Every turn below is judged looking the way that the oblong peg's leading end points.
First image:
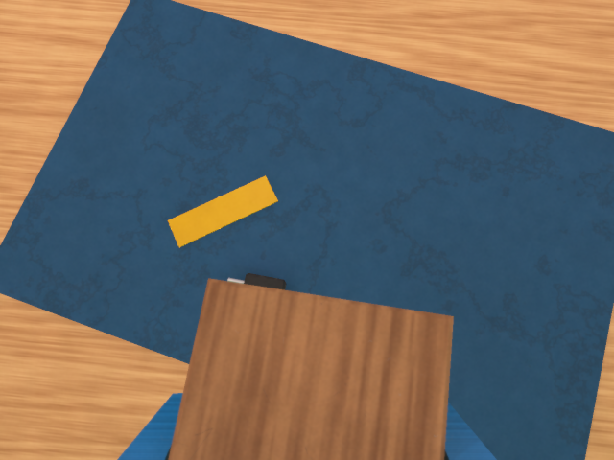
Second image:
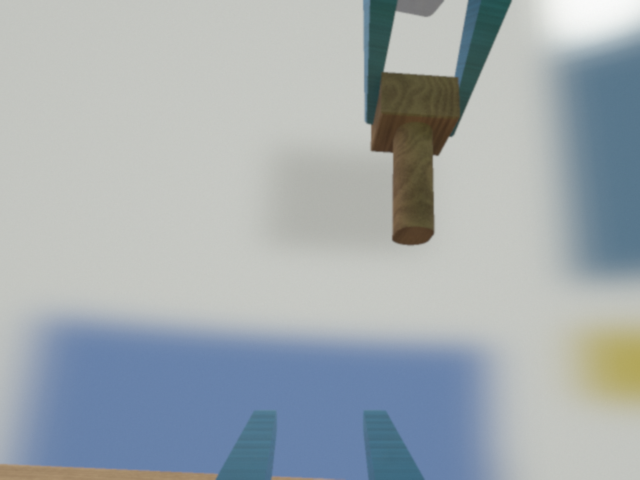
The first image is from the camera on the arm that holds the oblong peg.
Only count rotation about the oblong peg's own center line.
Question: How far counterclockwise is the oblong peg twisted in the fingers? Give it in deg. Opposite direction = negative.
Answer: -9
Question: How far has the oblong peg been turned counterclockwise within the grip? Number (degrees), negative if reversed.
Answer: -9
